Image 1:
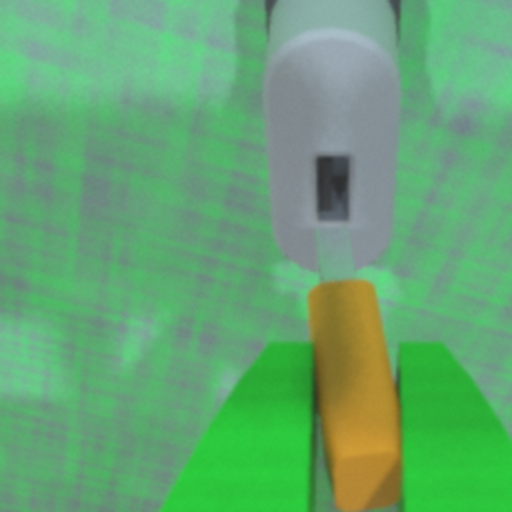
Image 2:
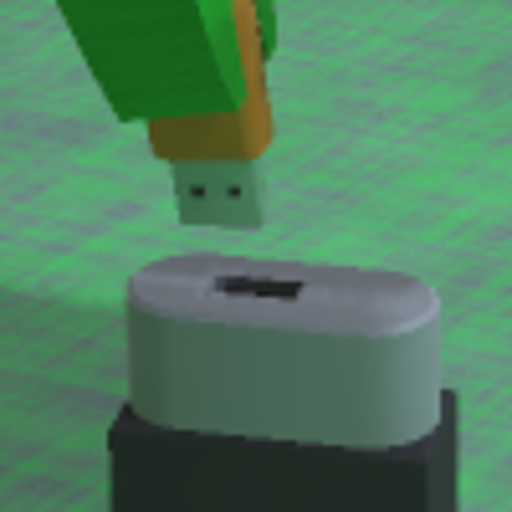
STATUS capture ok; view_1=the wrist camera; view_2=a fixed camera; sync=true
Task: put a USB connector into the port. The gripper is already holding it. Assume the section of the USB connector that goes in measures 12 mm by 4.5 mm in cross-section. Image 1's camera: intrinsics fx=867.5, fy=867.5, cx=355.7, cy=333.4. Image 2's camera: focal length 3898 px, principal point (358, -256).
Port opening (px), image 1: (332, 189)
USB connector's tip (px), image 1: (331, 254)
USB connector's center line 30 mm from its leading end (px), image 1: (358, 424)
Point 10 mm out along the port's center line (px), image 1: (332, 232)
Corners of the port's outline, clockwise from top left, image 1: (315, 155), (349, 155), (349, 221), (316, 221)
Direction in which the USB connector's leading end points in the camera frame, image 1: [-0.13, -0.78, 0.61]
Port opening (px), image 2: (256, 287)
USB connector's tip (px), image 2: (225, 218)
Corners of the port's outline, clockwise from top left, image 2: (217, 275), (304, 283), (295, 299), (207, 291)
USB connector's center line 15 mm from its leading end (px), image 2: (210, 126)
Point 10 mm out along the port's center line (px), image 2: (254, 222)
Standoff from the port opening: 10.2 mm
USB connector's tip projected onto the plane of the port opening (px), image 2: (227, 284)
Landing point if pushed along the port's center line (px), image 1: (332, 211)
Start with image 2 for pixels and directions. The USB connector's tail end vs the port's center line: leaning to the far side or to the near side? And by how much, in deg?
Near side, 6°
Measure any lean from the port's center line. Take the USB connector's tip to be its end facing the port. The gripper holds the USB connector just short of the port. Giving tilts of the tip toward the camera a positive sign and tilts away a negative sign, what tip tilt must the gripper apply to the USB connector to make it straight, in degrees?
+6°
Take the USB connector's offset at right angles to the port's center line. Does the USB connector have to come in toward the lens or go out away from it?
in
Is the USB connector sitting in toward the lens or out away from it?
out
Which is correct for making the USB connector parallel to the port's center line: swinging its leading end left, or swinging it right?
Left
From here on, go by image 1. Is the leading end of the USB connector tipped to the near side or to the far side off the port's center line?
Near side
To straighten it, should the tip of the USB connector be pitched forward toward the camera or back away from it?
The tip should be pitched back away from the camera.
